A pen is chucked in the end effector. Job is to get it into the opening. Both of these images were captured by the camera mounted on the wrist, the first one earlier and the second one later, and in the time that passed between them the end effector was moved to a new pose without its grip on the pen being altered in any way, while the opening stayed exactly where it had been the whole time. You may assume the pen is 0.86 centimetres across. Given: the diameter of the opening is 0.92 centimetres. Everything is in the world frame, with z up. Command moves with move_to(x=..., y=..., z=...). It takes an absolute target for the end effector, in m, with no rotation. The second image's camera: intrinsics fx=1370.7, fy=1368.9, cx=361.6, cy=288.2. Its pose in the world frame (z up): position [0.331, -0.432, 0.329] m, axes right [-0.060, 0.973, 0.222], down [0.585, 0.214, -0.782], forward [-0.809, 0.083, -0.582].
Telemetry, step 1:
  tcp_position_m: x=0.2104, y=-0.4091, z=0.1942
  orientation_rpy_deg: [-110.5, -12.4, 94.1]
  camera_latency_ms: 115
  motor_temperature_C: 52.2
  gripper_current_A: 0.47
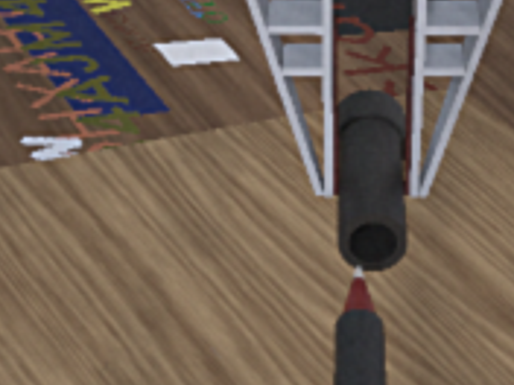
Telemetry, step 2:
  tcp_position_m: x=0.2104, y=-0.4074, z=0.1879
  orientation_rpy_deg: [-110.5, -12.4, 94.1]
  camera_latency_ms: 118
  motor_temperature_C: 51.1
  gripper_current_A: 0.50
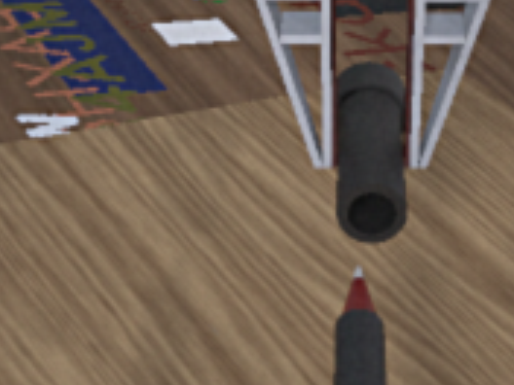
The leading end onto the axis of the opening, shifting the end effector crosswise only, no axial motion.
move_to(x=0.2102, y=-0.4057, z=0.1921)

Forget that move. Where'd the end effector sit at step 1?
x=0.2104, y=-0.4091, z=0.1942

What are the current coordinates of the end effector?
x=0.2104, y=-0.4074, z=0.1879

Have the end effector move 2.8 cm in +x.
move_to(x=0.2384, y=-0.4074, z=0.1879)
